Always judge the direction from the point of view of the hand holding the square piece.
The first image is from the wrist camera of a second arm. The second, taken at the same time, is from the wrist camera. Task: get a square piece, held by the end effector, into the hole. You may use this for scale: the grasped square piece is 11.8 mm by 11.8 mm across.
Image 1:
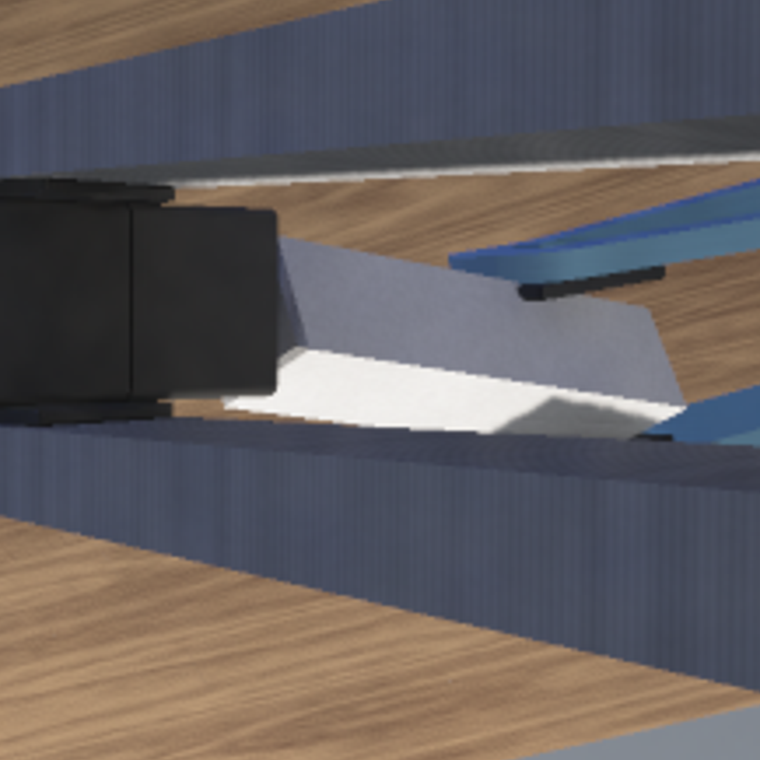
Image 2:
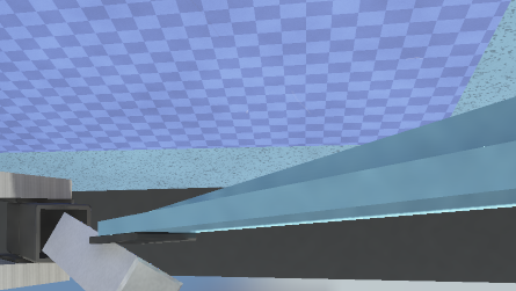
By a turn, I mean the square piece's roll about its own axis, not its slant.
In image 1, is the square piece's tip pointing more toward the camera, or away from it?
Toward
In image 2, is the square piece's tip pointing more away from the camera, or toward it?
Away
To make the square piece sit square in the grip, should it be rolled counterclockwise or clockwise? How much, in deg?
29° counterclockwise
